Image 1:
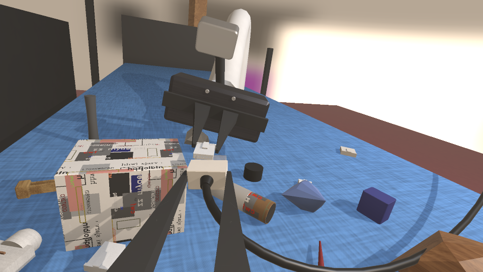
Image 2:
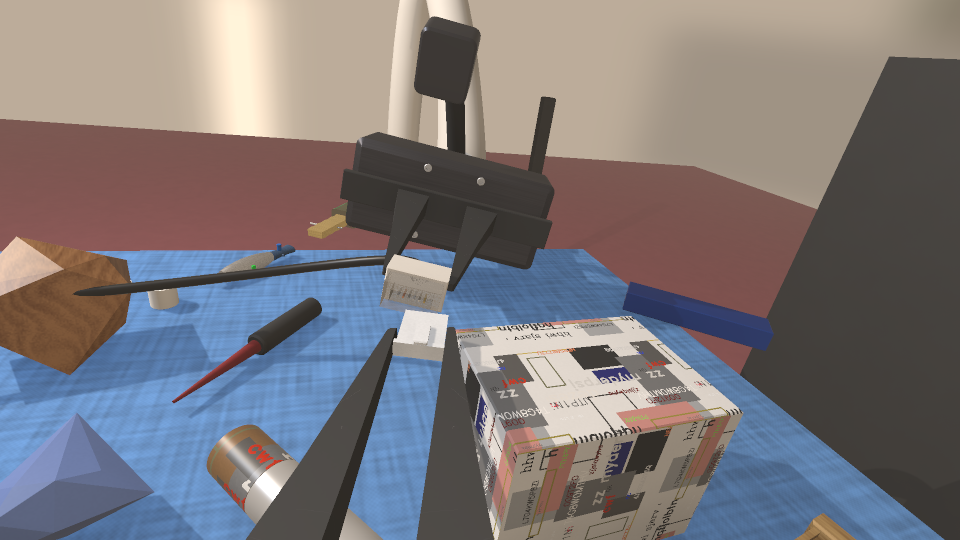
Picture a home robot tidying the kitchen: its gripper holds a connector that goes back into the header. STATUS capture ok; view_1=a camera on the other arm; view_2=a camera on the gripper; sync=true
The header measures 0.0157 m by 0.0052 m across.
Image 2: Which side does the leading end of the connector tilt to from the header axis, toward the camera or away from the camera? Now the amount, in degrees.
toward, 2°

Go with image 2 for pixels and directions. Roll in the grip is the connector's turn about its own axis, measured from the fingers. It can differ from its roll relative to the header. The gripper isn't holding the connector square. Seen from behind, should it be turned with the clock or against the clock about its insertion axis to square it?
It should be turned against the clock.

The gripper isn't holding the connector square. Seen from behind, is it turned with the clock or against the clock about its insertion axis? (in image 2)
It's turned with the clock.

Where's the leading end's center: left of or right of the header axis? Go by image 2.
right

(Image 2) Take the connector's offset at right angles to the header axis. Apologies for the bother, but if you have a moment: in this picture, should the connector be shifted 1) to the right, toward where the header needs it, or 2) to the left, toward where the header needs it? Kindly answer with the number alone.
2

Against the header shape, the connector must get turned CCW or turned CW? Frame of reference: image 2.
CW

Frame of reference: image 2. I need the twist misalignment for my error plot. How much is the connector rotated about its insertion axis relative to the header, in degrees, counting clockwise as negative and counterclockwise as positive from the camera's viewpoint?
6°

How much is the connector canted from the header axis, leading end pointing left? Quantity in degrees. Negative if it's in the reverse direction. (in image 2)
2

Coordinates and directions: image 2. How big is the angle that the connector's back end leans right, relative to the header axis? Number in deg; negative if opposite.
2

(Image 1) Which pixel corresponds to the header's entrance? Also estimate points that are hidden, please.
[211, 161]

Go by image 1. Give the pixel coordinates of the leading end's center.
[203, 156]

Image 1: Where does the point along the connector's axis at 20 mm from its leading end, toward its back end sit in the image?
[206, 146]

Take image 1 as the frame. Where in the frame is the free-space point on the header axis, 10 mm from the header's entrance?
[213, 155]

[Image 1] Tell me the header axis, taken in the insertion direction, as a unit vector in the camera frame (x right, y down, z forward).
[-0.02, 0.39, -0.92]

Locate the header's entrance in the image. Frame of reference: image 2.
[410, 300]

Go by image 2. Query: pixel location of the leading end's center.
[426, 317]

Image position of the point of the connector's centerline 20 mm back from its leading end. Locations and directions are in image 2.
[419, 349]

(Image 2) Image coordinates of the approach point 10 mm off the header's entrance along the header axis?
[405, 313]

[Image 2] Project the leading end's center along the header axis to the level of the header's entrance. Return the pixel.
[429, 306]

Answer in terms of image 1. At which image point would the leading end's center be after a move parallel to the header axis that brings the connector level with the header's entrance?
[201, 162]
